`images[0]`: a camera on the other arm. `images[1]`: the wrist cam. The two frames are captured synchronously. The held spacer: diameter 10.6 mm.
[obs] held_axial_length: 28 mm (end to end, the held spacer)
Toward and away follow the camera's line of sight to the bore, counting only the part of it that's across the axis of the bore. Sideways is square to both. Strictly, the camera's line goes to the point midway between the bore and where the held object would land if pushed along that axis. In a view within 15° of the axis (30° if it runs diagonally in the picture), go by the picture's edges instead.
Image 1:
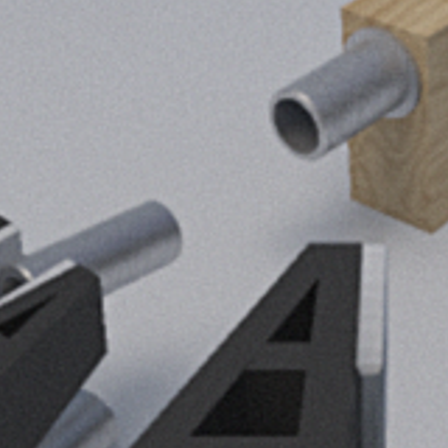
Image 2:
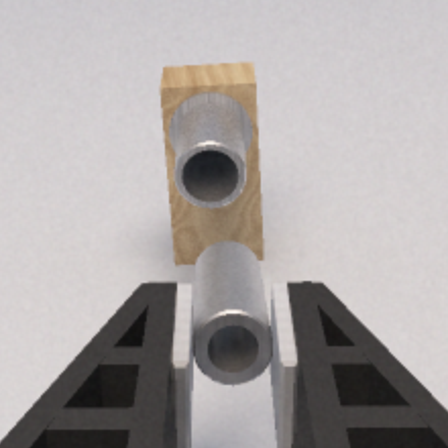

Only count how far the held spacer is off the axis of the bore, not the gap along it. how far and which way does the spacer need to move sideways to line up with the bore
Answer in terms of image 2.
2.9 mm left
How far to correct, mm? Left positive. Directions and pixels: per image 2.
2.9 mm
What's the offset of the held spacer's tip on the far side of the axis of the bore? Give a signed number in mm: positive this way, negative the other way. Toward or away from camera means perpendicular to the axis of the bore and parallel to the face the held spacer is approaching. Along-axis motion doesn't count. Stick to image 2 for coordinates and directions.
1.1
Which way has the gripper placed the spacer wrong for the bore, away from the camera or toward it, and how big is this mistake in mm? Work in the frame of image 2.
Away from the camera, 1.1 mm.
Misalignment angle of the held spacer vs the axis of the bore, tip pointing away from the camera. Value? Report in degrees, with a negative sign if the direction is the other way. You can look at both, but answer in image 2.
9
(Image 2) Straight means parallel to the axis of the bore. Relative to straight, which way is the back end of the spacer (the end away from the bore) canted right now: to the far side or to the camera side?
Camera side
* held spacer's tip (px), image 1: (159, 232)
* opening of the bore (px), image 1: (296, 126)
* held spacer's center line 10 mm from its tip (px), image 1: (111, 254)
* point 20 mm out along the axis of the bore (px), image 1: (214, 177)
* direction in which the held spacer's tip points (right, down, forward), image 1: [0.59, -0.22, 0.78]
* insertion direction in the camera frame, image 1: [0.61, -0.36, 0.70]
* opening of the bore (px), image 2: (210, 176)
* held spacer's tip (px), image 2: (227, 272)
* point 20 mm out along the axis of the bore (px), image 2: (209, 223)
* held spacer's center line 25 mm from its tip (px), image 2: (232, 340)
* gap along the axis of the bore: 35.2 mm
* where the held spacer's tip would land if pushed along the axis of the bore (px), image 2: (225, 181)
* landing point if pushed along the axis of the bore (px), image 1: (308, 137)
